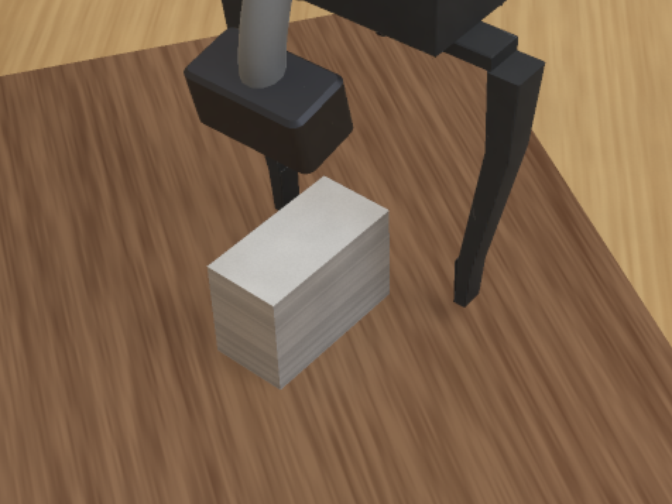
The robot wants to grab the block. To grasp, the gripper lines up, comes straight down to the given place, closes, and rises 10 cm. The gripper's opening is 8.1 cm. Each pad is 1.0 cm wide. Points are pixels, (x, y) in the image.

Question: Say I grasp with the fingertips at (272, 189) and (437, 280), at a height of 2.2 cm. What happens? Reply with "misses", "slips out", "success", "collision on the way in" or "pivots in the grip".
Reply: success
